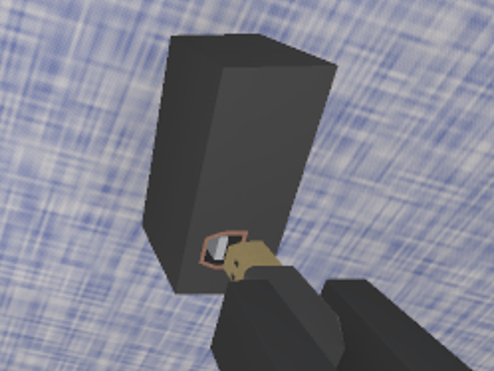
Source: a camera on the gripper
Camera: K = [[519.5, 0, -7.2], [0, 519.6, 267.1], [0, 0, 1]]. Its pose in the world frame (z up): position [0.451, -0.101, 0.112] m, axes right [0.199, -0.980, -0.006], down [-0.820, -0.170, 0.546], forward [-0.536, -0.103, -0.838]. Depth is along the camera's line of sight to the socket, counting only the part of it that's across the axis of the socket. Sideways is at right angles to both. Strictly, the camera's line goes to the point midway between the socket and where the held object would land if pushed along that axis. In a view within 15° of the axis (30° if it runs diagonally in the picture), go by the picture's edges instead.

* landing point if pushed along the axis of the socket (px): (225, 235)
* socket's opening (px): (222, 250)
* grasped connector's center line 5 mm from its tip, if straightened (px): (250, 268)

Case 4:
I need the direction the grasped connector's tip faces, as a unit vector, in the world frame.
[0.00, 0.00, -1.00]

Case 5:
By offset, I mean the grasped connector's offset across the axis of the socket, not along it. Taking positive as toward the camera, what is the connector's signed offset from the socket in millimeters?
+3.2 mm

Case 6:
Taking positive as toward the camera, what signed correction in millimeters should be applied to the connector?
-3.2 mm
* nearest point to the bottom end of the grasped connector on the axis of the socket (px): (237, 271)

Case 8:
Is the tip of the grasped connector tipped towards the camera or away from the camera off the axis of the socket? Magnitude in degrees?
0 deg

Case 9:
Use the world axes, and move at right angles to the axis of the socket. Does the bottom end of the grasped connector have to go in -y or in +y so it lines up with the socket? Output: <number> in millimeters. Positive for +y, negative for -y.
-1.0
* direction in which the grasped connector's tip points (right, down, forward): [0.01, -0.55, 0.84]
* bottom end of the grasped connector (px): (241, 256)

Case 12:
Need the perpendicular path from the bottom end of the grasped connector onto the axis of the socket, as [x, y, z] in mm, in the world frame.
[-4.0, -1.0, 0.0]
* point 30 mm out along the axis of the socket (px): (277, 328)
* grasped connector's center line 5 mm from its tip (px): (250, 268)
